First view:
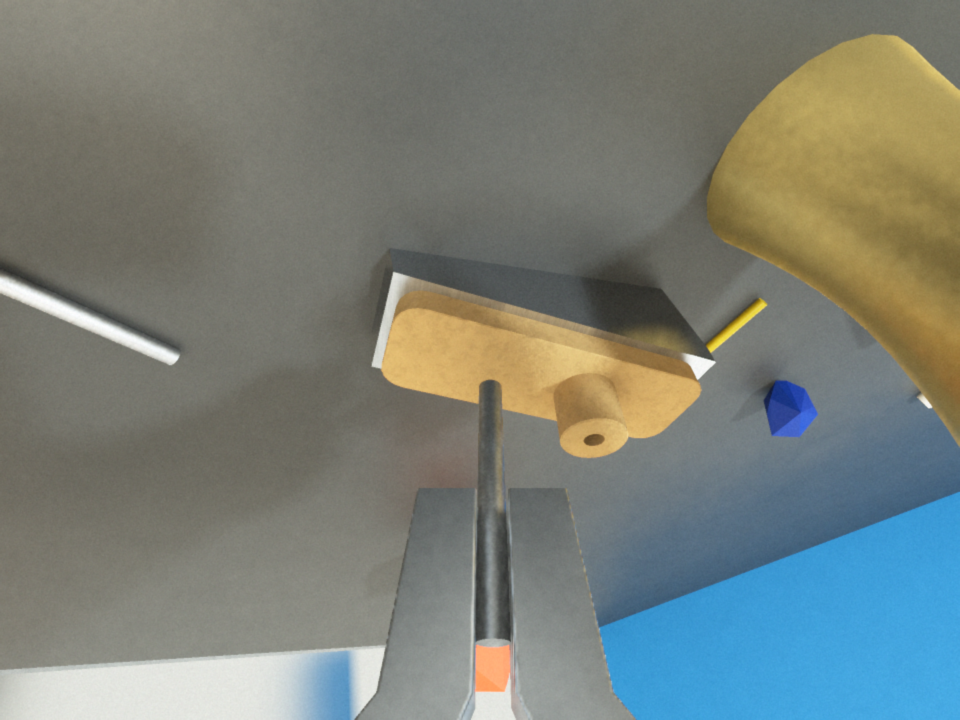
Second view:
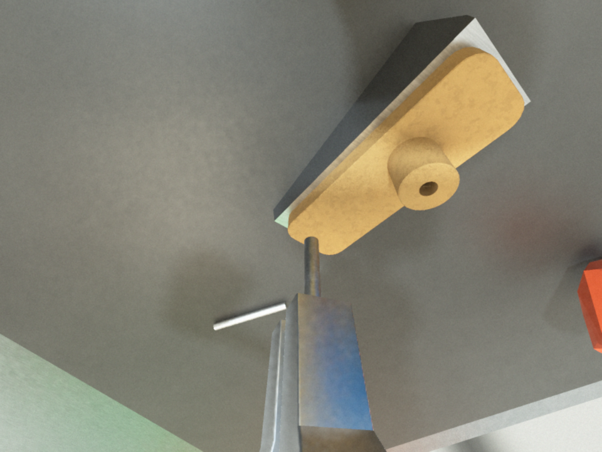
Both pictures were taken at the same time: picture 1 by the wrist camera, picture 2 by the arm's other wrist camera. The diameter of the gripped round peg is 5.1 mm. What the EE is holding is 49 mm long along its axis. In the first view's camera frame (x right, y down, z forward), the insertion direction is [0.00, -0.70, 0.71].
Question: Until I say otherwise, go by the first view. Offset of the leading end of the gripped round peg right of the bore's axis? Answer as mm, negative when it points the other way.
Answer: -24
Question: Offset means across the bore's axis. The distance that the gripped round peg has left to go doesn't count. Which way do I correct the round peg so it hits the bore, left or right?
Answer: right
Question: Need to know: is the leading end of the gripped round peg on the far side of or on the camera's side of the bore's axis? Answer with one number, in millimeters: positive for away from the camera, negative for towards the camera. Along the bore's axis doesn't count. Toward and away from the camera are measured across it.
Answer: -35
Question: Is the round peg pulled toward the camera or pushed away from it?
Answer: pulled
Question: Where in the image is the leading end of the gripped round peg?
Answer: (490, 387)
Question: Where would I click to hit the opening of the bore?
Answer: (594, 440)
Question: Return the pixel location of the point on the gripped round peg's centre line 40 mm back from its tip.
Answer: (492, 577)
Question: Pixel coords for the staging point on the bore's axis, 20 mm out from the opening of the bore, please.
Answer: (608, 507)
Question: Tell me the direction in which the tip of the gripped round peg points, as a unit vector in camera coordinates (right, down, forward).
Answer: [0.00, -0.70, 0.71]
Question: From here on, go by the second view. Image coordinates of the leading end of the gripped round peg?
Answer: (311, 241)
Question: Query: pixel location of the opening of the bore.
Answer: (428, 189)
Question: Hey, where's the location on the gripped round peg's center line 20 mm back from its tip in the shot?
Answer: (312, 290)
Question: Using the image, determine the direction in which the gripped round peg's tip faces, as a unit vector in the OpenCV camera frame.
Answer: [0.00, -0.70, 0.71]
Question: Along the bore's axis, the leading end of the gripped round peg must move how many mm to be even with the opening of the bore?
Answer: 6 mm
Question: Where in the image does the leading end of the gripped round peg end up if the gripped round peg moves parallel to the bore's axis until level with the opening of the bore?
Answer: (311, 228)
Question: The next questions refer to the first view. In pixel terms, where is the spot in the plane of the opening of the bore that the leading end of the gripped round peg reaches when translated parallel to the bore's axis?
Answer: (489, 367)
